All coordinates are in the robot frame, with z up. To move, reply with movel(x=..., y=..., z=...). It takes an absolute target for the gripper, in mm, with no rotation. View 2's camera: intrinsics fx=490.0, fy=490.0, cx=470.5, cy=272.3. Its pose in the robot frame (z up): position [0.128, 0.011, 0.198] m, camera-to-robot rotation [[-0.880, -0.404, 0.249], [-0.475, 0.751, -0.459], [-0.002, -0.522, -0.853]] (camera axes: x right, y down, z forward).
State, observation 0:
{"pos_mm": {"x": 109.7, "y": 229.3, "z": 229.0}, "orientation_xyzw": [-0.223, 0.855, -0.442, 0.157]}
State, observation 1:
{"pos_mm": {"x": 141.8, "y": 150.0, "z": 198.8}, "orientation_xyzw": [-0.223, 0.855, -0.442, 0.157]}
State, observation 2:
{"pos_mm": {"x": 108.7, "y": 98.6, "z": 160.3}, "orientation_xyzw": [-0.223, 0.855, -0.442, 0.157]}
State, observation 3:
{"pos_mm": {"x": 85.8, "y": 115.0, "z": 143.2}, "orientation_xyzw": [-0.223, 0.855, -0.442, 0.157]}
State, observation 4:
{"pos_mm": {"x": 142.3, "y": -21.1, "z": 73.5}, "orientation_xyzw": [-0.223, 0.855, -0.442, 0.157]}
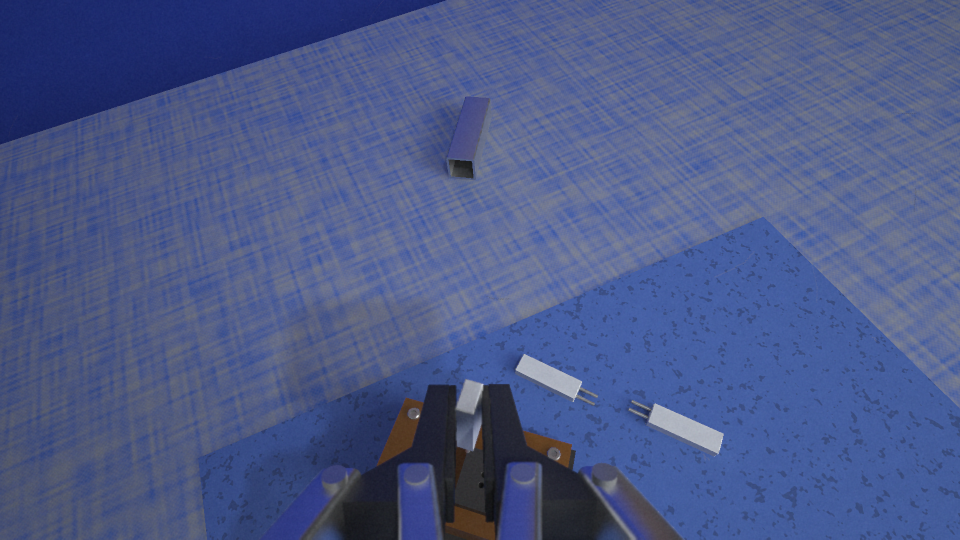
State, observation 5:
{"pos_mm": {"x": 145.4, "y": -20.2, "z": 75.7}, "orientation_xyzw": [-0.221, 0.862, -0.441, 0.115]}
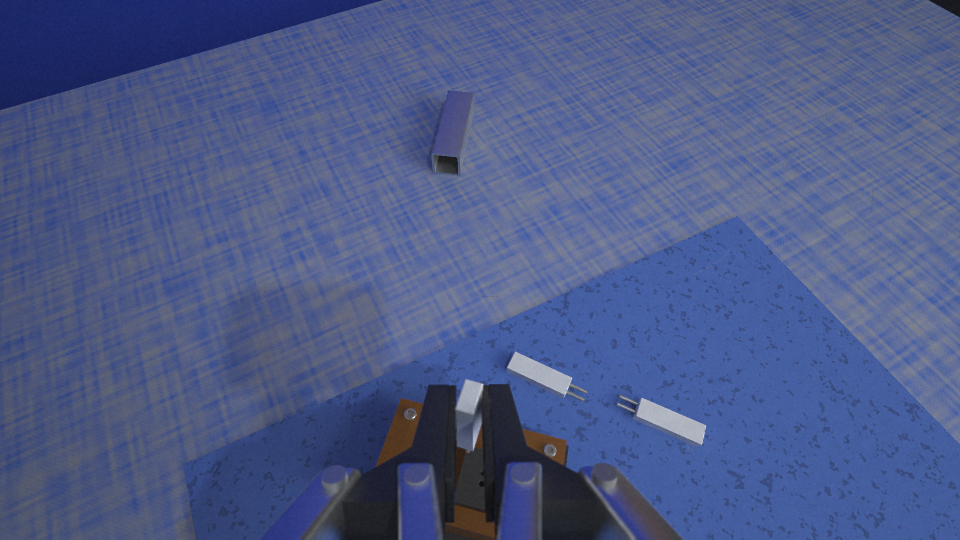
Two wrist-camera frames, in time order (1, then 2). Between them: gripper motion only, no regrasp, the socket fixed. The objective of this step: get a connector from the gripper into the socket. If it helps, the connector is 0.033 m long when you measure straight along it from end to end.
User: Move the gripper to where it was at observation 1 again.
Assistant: movel(x=141.8, y=150.0, z=198.8)
